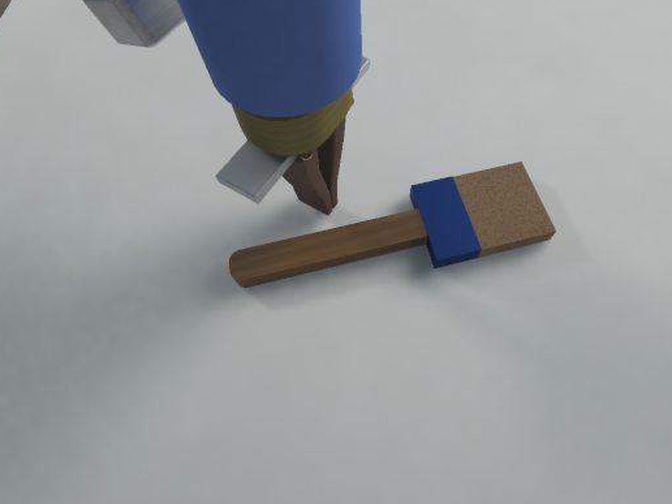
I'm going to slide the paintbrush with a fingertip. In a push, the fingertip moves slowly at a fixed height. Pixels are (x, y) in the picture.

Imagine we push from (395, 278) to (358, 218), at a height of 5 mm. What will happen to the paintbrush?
It slides, and turns clockwise by about 25° (seen from above).

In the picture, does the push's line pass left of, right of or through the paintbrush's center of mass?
Left of it

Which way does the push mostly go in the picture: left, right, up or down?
up
